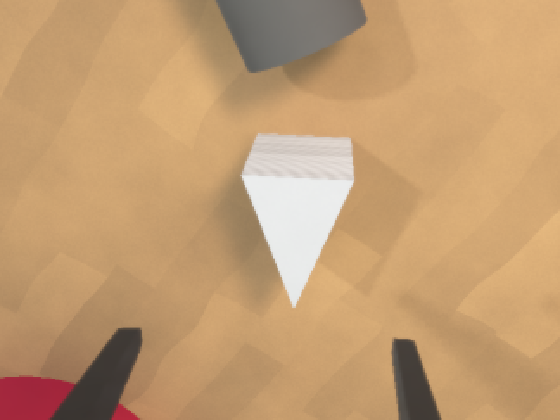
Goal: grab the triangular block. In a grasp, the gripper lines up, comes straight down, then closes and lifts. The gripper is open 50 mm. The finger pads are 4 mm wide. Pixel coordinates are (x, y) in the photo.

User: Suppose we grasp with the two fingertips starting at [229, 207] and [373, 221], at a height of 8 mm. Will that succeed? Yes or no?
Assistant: Yes
